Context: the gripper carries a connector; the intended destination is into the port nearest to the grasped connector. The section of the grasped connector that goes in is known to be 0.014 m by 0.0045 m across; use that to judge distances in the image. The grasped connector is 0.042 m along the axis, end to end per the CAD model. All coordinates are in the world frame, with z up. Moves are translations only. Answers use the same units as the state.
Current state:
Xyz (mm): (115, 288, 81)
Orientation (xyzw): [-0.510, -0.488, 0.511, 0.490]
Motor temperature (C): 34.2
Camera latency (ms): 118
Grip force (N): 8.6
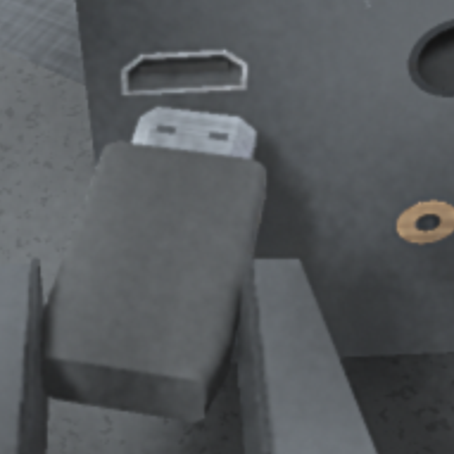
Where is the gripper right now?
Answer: (115, 288, 81)
